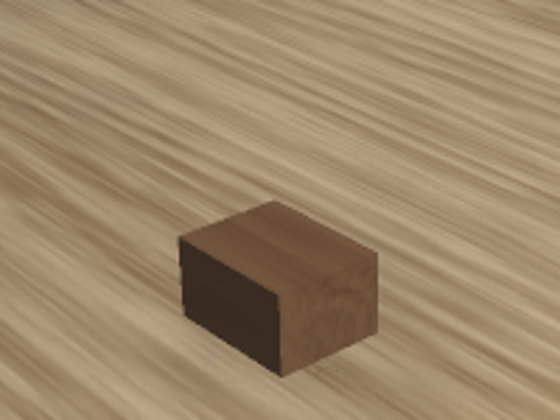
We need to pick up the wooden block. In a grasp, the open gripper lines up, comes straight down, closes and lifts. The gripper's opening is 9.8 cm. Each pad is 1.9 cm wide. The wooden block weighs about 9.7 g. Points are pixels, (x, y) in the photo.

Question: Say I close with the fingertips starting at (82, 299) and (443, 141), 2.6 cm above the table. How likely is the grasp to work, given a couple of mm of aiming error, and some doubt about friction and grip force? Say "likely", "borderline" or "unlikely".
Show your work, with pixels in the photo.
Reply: Way in: clear.
Between the pads: nothing. They close 0.7 cm short of it.
Answer: unlikely
